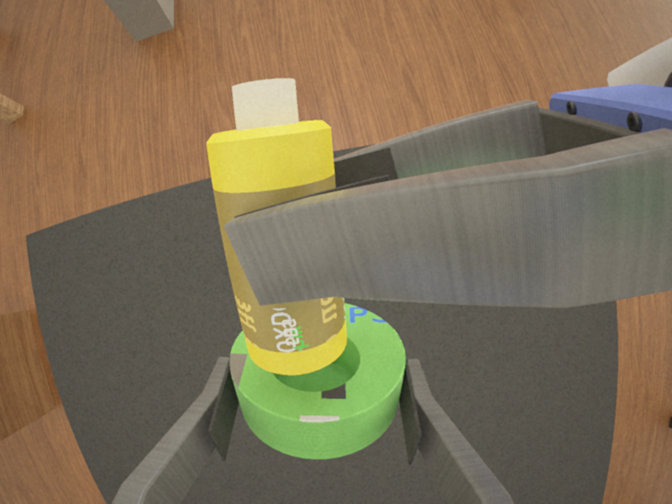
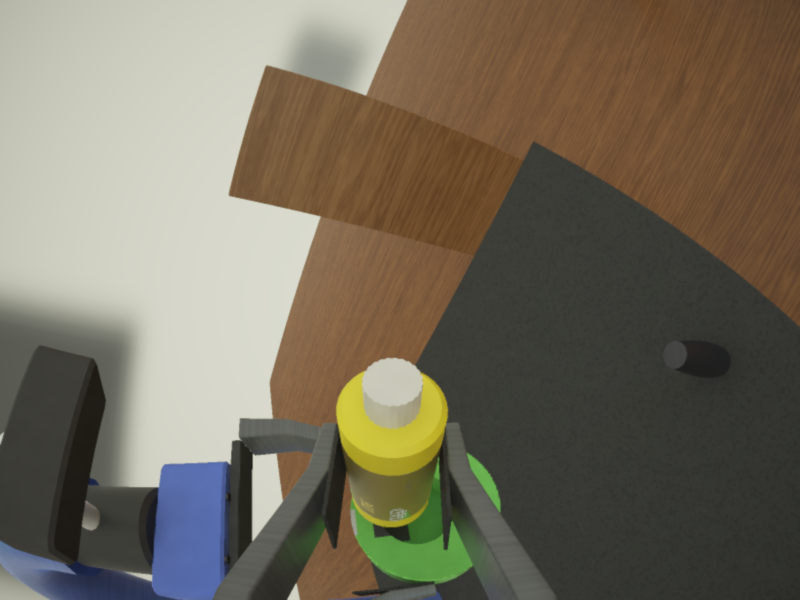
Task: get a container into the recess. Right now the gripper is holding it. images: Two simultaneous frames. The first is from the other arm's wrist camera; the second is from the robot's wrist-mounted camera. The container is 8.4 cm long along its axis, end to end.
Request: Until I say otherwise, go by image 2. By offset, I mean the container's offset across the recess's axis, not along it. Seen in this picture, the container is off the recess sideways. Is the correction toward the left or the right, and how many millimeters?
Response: Toward the right, 11.0 mm

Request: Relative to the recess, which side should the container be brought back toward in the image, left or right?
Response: Right

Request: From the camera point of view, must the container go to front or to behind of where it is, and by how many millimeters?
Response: To front, 3.9 mm

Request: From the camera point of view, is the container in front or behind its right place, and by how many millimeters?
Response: Behind, 3.9 mm

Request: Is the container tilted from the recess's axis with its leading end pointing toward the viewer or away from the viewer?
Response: toward

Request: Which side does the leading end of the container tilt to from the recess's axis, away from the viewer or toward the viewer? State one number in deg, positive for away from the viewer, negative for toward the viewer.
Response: -4.5

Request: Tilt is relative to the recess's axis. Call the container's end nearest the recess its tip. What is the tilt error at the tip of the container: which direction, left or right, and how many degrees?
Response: Left, 3.6°

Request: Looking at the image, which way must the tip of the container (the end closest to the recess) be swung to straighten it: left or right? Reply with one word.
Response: right

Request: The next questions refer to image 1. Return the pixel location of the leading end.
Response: (297, 345)

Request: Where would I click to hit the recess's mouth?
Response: (314, 357)

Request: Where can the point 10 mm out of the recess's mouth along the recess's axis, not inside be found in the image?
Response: (313, 338)

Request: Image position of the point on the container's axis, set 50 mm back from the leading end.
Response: (276, 204)

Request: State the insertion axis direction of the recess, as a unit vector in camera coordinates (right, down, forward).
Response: [0.00, 0.89, 0.45]

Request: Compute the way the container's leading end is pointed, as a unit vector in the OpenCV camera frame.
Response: [0.07, 0.92, 0.39]

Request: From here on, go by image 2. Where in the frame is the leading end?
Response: (390, 492)

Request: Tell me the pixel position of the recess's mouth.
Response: (416, 507)

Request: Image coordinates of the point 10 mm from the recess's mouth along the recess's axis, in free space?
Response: (416, 502)

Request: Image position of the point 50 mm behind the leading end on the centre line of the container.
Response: (391, 440)

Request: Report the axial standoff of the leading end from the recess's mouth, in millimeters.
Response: 15.8 mm

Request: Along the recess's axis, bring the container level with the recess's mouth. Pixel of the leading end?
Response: (392, 502)

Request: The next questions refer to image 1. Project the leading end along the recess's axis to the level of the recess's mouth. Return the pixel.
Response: (300, 376)

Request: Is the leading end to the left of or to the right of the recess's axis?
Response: left
